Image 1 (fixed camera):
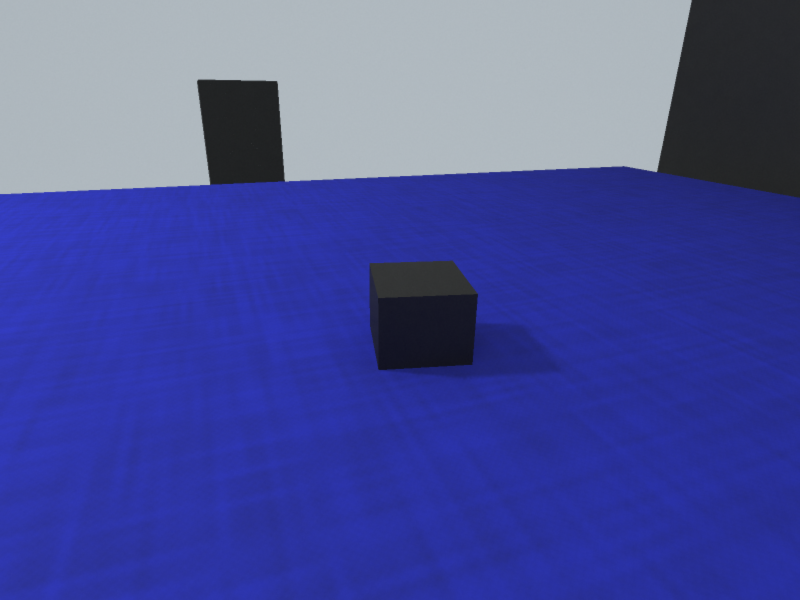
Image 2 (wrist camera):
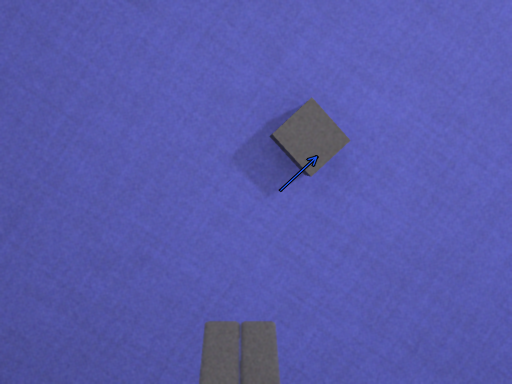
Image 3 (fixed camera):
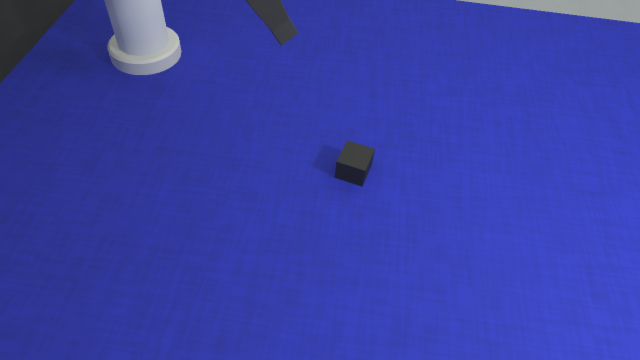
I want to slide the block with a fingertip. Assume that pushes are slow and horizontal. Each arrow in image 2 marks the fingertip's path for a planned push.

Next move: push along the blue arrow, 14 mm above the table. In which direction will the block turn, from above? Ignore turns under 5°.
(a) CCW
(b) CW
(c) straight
a

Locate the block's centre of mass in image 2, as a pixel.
(308, 138)
